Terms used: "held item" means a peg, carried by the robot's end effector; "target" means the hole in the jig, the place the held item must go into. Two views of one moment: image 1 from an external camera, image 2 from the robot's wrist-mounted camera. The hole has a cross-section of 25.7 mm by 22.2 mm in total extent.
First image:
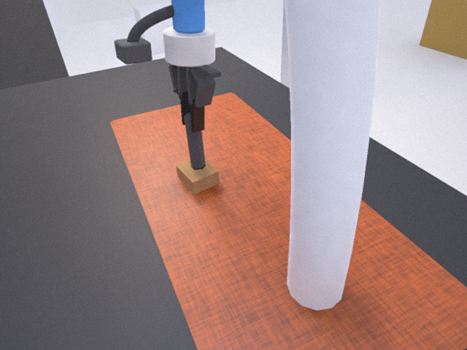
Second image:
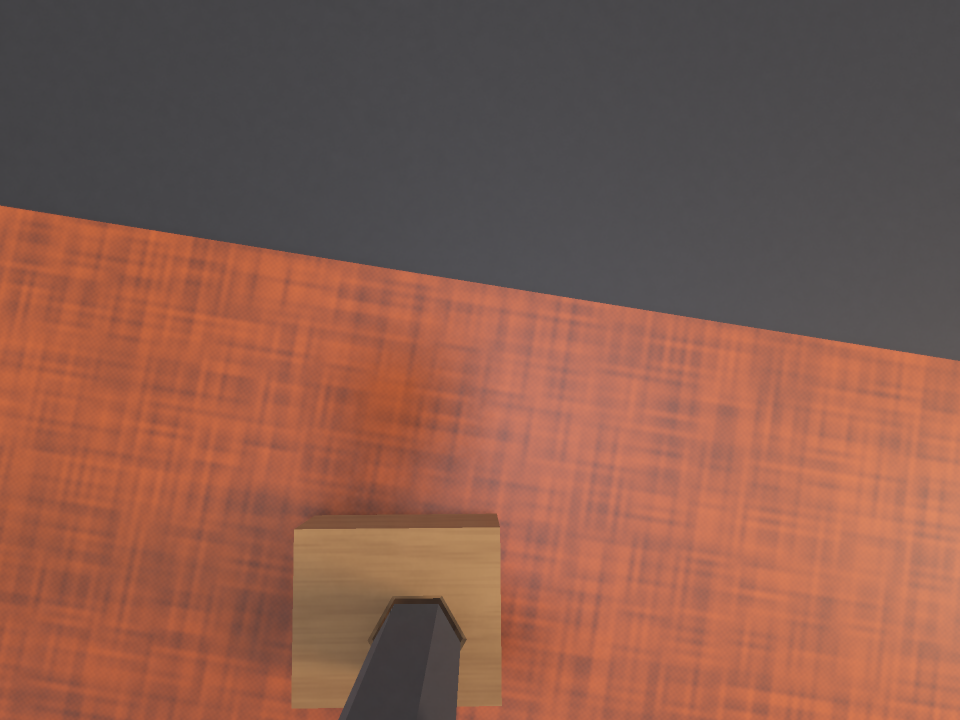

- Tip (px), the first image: (198, 164)
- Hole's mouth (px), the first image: (198, 165)
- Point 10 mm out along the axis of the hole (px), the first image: (197, 160)
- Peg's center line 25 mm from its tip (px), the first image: (196, 151)
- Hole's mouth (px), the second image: (417, 639)
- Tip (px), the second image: (416, 643)
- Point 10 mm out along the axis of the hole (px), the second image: (413, 653)
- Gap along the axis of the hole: 3 mm
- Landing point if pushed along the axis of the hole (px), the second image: (417, 639)
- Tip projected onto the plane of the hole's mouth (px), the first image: (198, 165)

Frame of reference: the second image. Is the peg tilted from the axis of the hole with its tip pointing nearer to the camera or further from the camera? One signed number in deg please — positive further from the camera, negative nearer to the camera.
0.0
